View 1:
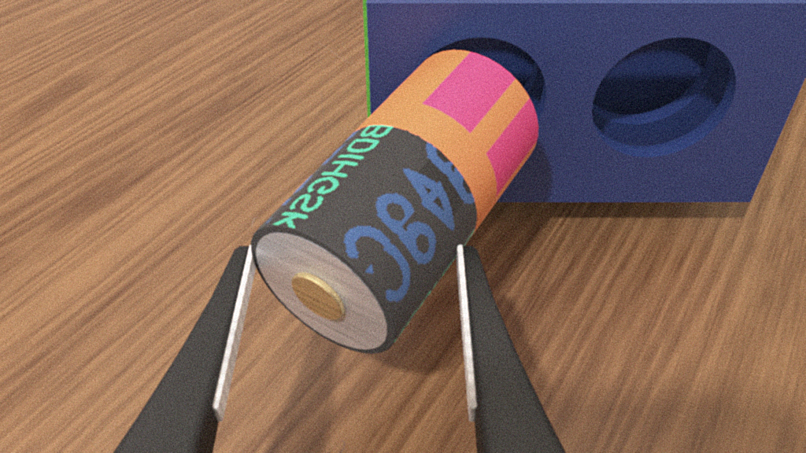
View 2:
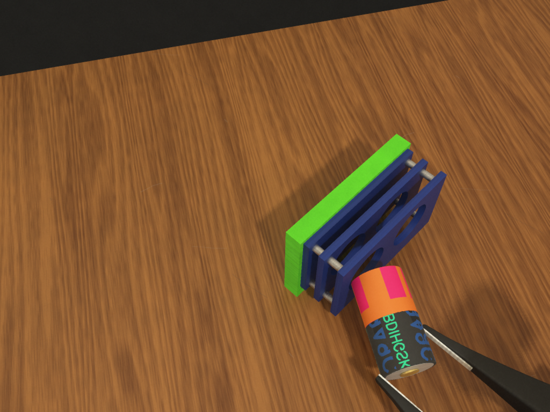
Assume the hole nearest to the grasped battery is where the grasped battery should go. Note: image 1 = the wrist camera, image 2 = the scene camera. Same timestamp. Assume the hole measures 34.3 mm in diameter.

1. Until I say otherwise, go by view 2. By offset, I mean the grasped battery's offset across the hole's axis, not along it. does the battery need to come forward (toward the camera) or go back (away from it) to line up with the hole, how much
back, 2.8 mm

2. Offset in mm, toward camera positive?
2.8 mm

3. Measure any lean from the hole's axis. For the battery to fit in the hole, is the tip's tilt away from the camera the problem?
Yes

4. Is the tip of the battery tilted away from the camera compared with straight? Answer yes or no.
yes

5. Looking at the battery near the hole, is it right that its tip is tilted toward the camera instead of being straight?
No

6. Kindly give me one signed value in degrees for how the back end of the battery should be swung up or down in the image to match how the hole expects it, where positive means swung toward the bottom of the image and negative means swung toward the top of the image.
-31°
